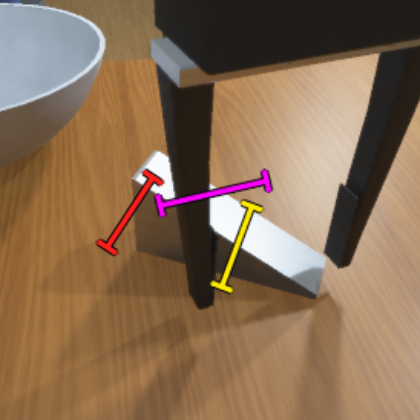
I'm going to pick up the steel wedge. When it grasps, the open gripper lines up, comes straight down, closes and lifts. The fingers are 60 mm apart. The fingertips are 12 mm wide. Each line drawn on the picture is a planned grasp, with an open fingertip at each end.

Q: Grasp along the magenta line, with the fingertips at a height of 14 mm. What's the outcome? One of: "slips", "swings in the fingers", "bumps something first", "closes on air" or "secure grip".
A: bumps something first
